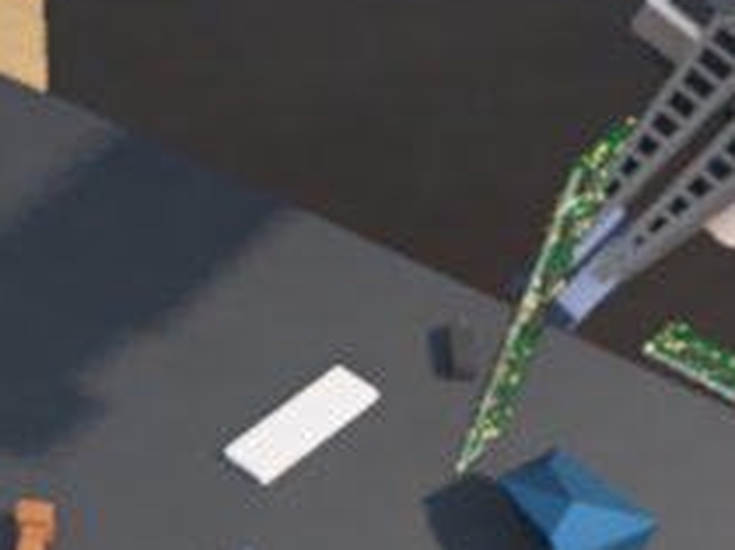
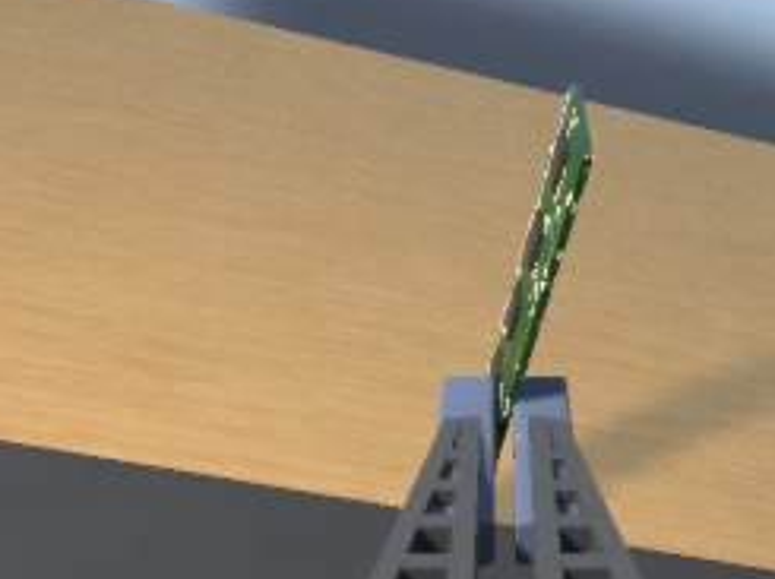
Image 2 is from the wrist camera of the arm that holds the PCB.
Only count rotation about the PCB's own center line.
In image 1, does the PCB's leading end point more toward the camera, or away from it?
toward

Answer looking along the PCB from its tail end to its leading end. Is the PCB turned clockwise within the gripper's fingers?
yes
